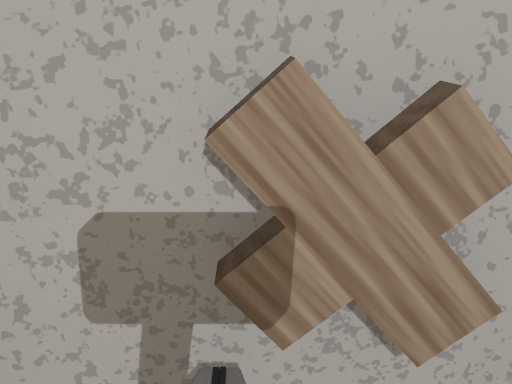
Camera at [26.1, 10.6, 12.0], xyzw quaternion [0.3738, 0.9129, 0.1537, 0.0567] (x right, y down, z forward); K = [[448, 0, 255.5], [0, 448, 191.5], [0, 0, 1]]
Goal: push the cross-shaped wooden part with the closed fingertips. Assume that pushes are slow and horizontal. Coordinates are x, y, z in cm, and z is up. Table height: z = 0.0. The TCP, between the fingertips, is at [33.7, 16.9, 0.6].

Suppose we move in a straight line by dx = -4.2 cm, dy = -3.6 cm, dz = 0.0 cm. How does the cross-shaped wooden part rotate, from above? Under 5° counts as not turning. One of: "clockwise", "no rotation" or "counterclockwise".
clockwise

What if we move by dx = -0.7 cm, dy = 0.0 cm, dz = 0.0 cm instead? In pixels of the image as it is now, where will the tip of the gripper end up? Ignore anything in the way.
[236, 359]
